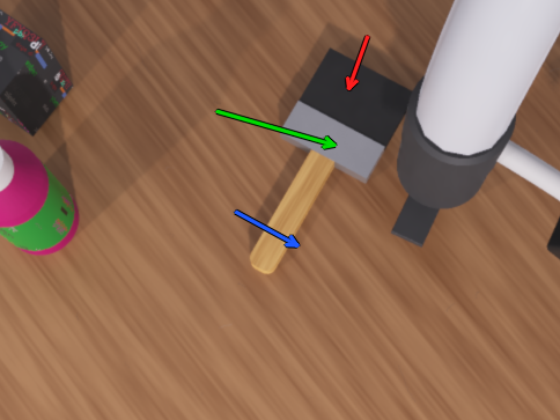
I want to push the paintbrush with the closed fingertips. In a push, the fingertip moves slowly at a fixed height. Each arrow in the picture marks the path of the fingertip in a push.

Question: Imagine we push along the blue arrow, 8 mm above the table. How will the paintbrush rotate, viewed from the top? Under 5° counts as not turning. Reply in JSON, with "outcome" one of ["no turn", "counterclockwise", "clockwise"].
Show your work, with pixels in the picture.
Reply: The push goes from (236, 212) to (296, 245).
In the picture, it goes mostly right.
The center of mass is at (330, 145).
The push's line passes below the center of mass.
Pushing right, below the center of mass, turns it counterclockwise.
Answer: {"outcome": "counterclockwise"}
